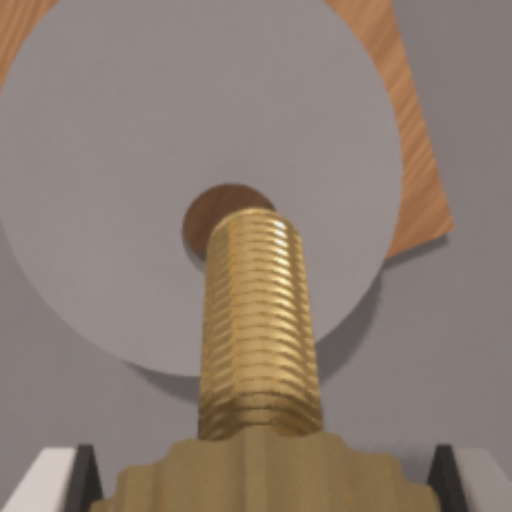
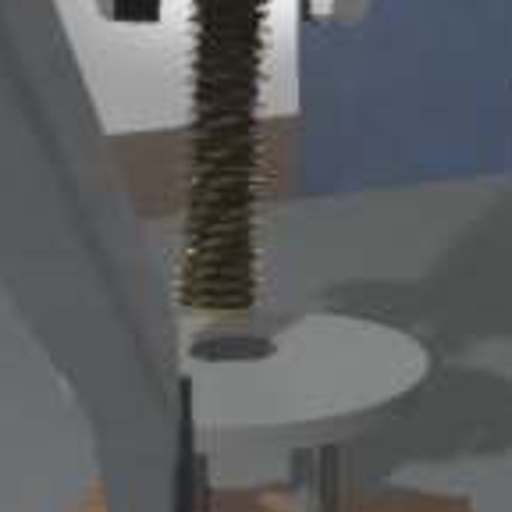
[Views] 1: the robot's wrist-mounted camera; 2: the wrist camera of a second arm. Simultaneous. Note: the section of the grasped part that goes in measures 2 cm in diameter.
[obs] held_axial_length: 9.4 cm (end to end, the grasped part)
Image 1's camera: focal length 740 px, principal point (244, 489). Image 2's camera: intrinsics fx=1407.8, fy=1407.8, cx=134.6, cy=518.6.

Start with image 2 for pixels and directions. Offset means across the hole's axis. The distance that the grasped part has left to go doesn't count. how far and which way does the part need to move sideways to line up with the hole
4 mm right
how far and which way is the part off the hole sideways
4 mm left
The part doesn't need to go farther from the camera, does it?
No, it doesn't.
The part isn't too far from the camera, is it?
Yes, it is.
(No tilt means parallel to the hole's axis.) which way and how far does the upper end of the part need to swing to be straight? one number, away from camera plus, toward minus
-8°
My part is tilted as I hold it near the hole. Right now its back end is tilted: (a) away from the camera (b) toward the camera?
a
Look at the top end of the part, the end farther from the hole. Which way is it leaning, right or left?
Right
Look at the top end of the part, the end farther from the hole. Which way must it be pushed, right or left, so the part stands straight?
Left
